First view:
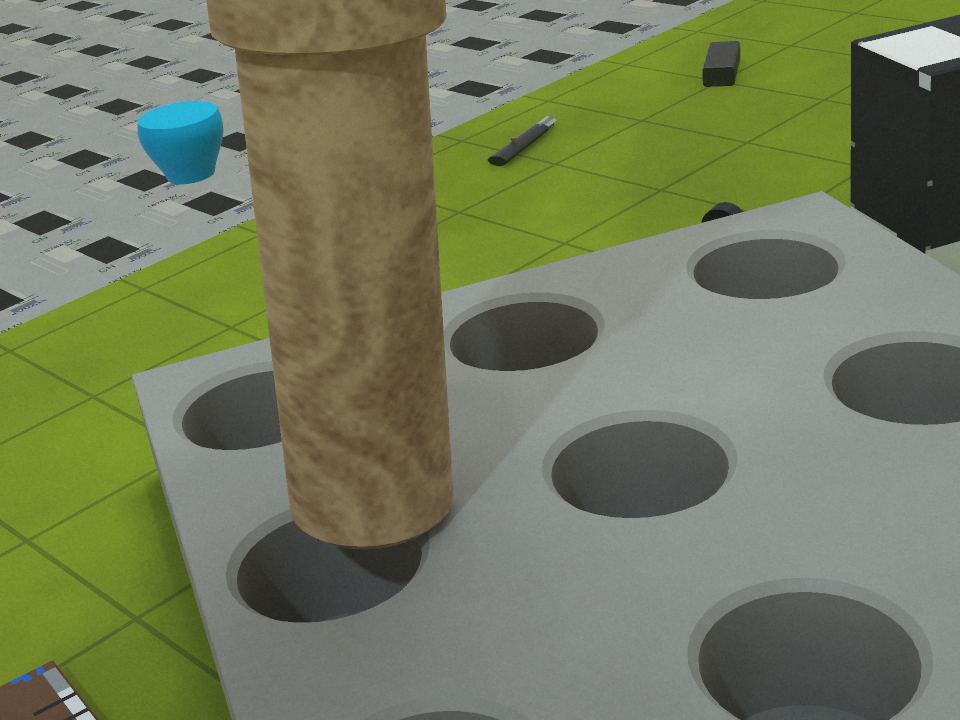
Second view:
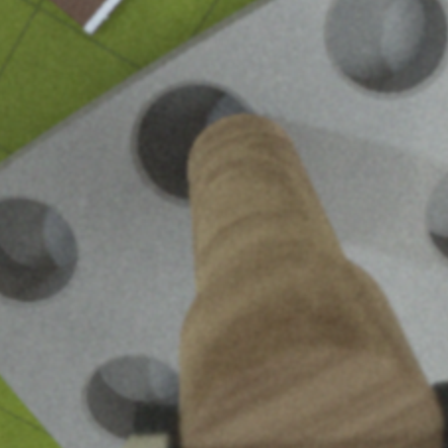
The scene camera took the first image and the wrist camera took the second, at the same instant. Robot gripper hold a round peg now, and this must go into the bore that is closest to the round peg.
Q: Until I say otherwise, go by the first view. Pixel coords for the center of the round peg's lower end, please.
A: (372, 509)
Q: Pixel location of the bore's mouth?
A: (327, 555)
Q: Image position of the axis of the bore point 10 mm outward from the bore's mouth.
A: (318, 511)
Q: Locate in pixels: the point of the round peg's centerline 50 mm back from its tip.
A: (350, 265)
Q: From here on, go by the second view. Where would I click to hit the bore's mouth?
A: (196, 145)
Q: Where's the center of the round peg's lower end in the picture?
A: (243, 164)
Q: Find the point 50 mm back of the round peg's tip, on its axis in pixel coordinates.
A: (262, 240)
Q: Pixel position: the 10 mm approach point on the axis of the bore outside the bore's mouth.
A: (195, 154)
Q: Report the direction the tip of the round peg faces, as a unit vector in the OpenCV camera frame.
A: [-0.07, -0.47, 0.88]
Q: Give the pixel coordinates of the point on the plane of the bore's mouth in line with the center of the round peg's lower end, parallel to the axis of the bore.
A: (242, 163)
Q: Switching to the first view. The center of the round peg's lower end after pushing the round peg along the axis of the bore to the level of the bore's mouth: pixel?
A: (373, 514)
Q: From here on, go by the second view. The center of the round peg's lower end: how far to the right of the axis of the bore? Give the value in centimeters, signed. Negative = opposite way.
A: 1.30
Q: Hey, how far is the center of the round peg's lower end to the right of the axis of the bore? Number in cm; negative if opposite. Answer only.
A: 1.30
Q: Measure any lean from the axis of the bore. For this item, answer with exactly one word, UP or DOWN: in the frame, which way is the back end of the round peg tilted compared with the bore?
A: DOWN
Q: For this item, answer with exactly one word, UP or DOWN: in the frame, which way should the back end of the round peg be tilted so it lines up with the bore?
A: UP
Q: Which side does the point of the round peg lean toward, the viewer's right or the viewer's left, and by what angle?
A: The viewer's left, 3°
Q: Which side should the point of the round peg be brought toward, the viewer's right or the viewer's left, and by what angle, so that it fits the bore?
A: The viewer's right, 3°
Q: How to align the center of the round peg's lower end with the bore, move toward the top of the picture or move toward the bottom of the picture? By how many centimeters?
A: up, 0.53 cm
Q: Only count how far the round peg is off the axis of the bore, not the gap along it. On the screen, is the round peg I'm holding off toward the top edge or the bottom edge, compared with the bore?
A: bottom
